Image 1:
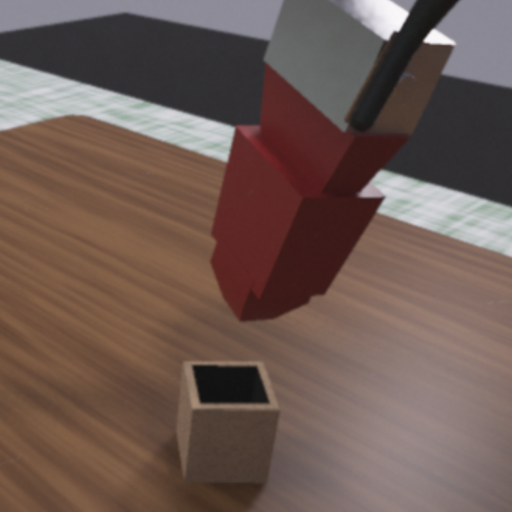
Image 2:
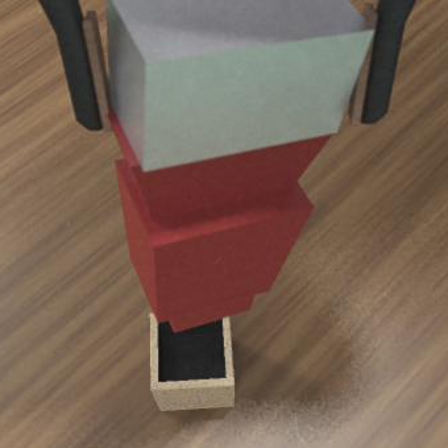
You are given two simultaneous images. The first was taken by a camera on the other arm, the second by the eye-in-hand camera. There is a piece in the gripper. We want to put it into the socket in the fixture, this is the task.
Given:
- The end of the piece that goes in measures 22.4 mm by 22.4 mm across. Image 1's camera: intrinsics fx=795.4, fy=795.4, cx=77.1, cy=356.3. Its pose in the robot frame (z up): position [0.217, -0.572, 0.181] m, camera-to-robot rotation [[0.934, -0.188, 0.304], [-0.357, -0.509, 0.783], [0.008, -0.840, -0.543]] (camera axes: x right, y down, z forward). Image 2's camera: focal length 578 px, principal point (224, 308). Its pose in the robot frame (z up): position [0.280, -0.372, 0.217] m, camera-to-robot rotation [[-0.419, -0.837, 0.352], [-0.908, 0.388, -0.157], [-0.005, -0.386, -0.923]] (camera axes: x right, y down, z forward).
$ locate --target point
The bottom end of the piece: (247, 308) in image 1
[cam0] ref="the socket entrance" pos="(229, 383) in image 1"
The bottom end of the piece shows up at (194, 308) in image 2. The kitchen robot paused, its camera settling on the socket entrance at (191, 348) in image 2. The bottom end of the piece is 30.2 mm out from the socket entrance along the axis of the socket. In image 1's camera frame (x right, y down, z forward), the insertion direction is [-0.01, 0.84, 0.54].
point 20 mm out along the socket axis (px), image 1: (236, 332)
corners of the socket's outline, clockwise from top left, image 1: (191, 364), (257, 365), (270, 404), (199, 403)
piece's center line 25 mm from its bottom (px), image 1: (275, 240)
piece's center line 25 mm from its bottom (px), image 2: (202, 255)
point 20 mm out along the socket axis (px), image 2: (187, 327)
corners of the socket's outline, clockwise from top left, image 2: (157, 319), (222, 315), (226, 378), (158, 382)
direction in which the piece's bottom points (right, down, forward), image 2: [-0.13, 0.54, 0.83]
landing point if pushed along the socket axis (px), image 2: (199, 342)
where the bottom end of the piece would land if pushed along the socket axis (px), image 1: (236, 388)

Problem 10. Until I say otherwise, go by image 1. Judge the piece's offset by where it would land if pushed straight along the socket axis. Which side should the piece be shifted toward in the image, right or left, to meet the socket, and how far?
Left, 2.4 mm

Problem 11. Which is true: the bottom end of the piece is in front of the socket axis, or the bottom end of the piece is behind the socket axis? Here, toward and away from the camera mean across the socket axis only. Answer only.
in front

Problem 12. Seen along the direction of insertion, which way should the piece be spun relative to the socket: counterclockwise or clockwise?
It should be spun clockwise.

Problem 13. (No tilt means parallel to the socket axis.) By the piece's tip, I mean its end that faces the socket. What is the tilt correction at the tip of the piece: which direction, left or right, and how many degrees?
Right, 11°

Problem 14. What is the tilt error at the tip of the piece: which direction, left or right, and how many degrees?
Left, 11°

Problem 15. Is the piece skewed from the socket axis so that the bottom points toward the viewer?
no

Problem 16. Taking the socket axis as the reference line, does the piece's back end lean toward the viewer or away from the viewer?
toward

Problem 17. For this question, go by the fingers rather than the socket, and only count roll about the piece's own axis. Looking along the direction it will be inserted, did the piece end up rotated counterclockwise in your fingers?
Yes

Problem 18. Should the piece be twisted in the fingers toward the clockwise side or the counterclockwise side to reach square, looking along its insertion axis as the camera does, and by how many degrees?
the clockwise side, 23 degrees

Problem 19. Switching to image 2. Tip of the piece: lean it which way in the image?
Right
